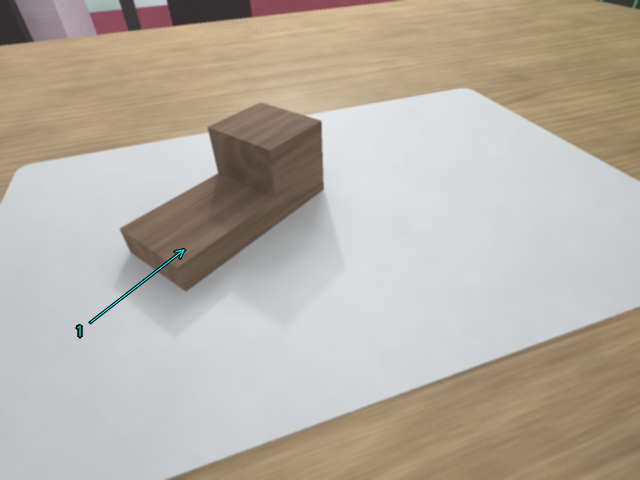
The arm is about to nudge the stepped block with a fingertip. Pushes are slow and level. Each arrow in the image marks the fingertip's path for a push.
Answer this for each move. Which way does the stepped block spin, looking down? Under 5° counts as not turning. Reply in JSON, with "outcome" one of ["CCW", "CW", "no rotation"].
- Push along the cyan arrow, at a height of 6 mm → {"outcome": "no rotation"}
